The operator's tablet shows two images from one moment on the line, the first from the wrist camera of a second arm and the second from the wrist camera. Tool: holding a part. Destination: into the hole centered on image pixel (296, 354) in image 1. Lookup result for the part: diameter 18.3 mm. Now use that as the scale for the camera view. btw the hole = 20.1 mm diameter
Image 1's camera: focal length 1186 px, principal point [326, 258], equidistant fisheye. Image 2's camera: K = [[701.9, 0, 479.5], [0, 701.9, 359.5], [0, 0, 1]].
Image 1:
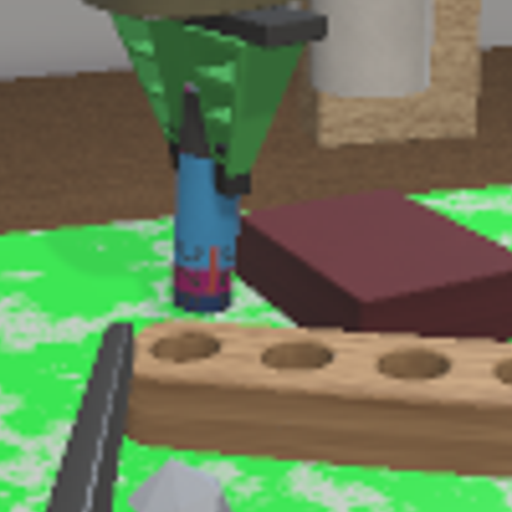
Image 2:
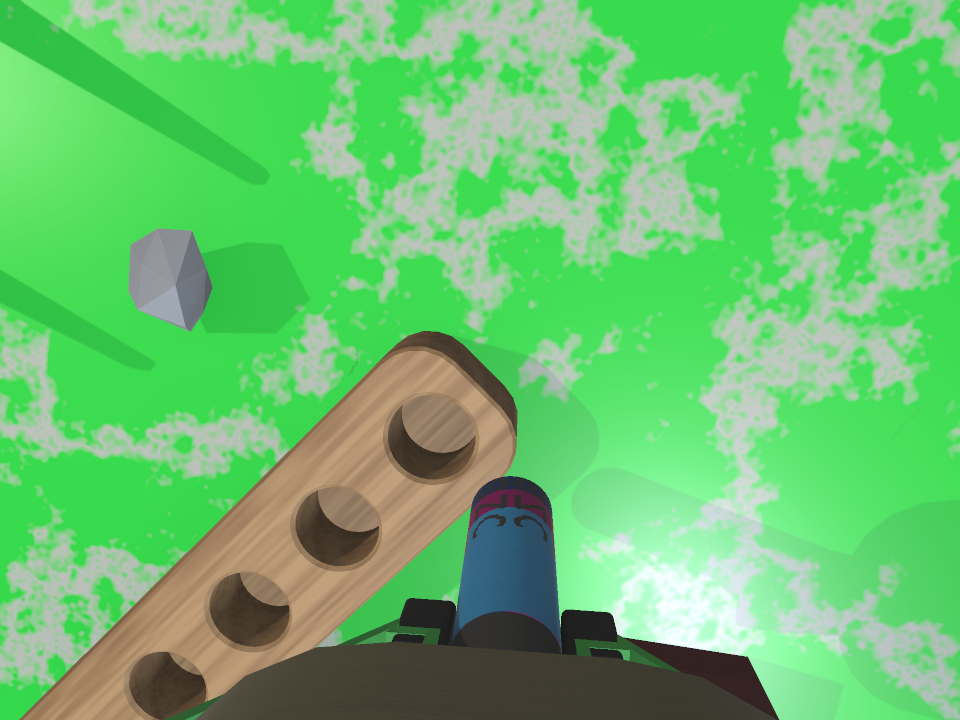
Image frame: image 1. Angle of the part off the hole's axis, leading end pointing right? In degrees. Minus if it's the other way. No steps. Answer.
-6

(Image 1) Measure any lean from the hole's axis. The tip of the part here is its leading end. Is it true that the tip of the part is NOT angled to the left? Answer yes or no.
no

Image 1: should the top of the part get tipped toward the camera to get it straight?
yes

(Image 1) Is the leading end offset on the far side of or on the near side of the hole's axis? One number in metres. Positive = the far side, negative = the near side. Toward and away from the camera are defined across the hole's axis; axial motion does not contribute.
0.032

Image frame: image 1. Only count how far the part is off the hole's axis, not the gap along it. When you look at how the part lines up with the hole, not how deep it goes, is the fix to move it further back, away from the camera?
No
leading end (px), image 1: [201, 304]
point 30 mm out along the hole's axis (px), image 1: [295, 251]
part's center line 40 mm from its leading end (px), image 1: [209, 173]
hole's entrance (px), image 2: [336, 528]
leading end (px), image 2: [511, 511]
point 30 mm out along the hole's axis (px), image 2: [294, 597]
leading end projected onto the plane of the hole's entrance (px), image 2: [511, 507]
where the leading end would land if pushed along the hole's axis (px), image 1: [201, 311]
